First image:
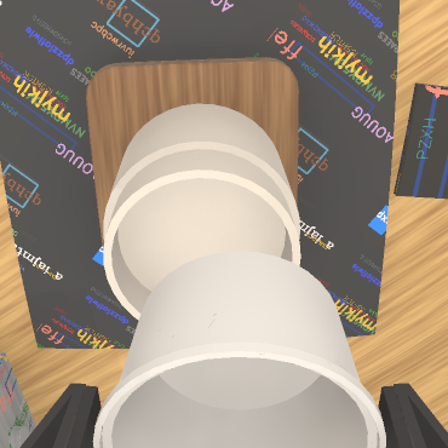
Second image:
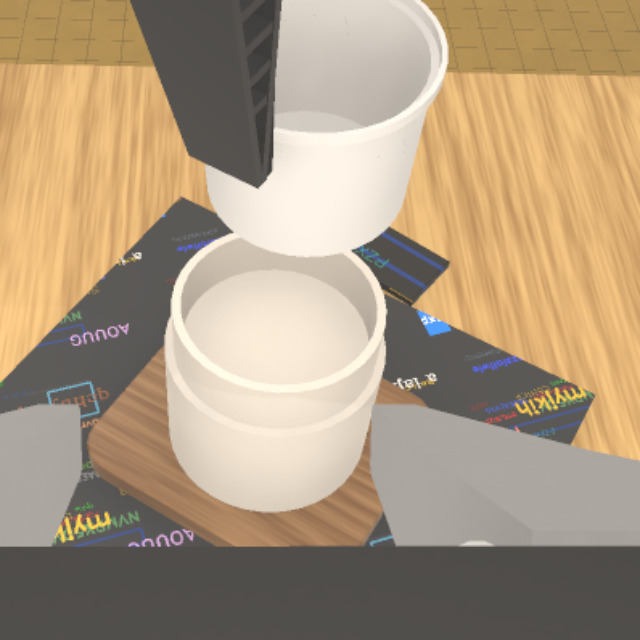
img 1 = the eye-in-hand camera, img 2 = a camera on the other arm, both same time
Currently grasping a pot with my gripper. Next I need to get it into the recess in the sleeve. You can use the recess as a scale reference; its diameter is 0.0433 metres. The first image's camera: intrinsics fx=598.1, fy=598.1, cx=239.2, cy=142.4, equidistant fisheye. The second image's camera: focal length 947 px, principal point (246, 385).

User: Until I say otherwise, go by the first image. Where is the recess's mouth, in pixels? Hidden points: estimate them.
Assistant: (202, 262)
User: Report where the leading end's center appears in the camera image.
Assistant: (239, 338)
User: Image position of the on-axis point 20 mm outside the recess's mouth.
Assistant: (202, 309)
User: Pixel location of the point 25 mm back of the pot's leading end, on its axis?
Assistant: (239, 430)
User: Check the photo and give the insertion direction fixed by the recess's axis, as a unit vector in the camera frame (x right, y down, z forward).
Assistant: [-0.06, -0.32, 0.94]
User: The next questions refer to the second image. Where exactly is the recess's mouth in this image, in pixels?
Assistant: (279, 304)
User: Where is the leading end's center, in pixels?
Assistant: (306, 180)
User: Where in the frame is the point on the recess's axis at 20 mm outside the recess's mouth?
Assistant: (285, 240)
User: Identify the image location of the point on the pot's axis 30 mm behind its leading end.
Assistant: (315, 53)
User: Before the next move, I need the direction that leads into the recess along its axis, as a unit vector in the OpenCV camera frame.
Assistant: [-0.03, 0.57, 0.82]
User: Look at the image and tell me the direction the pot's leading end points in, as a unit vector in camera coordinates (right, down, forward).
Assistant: [0.00, 0.53, 0.85]
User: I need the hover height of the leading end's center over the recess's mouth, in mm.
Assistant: 30.7 mm
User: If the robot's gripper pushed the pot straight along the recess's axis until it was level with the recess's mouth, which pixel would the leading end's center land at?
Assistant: (294, 283)
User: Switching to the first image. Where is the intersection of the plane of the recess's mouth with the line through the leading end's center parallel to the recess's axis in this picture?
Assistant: (231, 259)
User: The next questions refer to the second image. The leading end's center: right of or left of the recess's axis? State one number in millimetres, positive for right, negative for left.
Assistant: +2.9
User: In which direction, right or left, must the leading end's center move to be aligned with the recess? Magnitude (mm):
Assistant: Left, 2.9 mm
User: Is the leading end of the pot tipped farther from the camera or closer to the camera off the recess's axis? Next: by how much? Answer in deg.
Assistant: Farther, 3 deg
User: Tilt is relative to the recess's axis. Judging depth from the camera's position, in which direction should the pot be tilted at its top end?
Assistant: Away from the camera's position
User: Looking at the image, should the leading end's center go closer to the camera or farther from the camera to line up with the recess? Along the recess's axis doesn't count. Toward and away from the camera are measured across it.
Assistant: Closer
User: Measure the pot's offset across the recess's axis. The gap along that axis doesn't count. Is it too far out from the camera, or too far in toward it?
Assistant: Too far out from the camera, 6.5 mm.
